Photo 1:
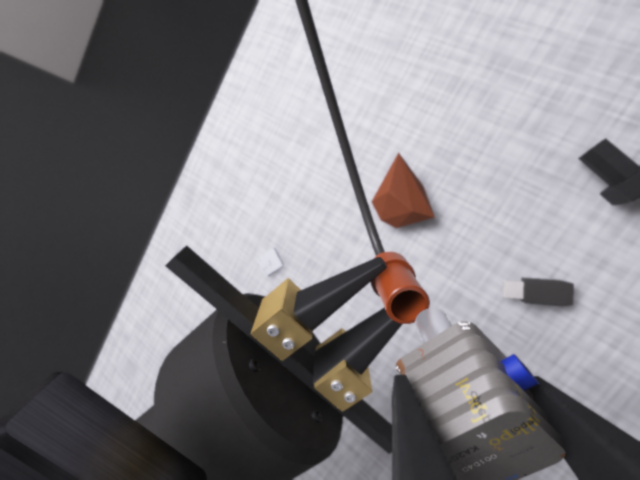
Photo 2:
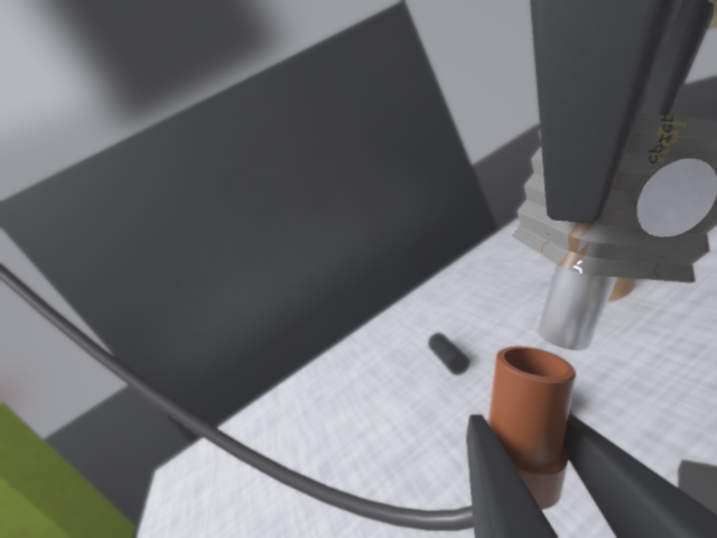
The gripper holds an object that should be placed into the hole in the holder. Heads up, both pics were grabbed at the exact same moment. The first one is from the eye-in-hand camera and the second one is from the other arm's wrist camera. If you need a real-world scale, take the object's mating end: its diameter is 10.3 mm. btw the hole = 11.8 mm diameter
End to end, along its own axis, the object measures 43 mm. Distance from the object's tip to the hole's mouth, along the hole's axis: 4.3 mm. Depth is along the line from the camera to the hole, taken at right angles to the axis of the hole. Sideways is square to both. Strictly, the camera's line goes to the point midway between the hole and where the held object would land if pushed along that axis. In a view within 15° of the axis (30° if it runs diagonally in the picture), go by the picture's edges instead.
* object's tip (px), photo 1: (430,320)
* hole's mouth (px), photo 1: (408,305)
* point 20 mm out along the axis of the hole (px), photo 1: (429,342)
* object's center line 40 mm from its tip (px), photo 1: (488,444)
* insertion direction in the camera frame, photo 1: [-0.01, -0.31, 0.95]
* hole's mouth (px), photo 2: (534,361)
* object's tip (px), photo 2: (561,337)
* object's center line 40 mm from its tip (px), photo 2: (632,136)
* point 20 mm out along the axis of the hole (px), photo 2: (549,268)
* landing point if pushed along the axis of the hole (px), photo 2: (558,355)
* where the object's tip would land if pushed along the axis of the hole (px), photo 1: (426,313)

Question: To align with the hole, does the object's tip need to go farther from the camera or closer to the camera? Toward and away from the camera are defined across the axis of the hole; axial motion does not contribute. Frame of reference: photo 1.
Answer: closer

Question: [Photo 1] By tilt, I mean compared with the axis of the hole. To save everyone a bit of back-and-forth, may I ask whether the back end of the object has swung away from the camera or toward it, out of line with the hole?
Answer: Away

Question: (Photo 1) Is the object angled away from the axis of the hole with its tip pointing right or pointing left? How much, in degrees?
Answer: right, 6°

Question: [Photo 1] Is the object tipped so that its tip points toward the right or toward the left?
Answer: Its tip points toward the right.

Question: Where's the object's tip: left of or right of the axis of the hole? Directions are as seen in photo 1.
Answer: right

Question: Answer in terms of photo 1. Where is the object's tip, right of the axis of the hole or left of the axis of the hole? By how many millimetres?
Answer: right, 4 mm

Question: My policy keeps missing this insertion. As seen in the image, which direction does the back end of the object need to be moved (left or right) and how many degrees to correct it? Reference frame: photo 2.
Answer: Left, 7 degrees

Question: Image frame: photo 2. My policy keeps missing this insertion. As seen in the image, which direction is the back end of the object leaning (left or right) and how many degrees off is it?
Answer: Right, 7 degrees
